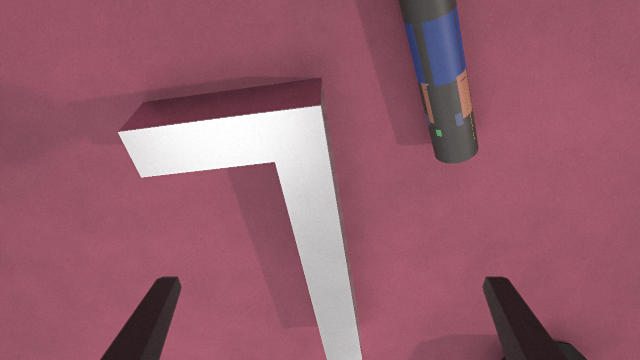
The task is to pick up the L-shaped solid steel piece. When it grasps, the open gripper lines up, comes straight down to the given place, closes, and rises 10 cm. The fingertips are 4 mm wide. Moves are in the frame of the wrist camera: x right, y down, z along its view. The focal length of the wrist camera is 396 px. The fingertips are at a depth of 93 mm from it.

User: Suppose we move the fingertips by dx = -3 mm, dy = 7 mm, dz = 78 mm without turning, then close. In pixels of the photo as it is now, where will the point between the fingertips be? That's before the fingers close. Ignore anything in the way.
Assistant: [317, 251]

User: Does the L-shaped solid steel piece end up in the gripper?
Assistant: Yes.
